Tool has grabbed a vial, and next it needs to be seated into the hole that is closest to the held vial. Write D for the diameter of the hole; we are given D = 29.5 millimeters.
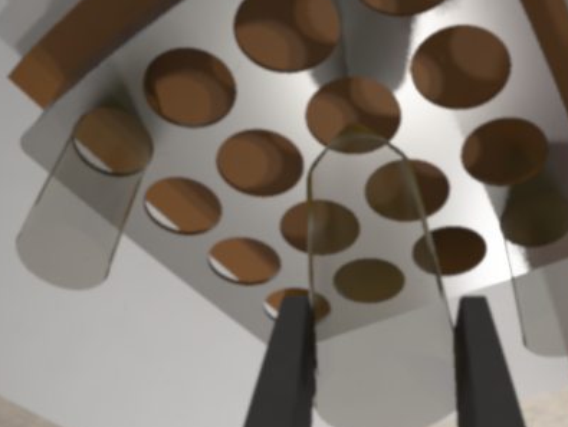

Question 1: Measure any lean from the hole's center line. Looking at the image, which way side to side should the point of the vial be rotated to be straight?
Right
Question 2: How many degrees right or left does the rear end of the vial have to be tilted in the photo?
4.9° left.
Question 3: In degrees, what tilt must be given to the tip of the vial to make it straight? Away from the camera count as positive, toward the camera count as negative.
-4.8°
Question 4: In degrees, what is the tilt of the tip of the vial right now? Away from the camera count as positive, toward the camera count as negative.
+4.8°
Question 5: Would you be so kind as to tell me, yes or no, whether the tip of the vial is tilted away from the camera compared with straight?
Yes
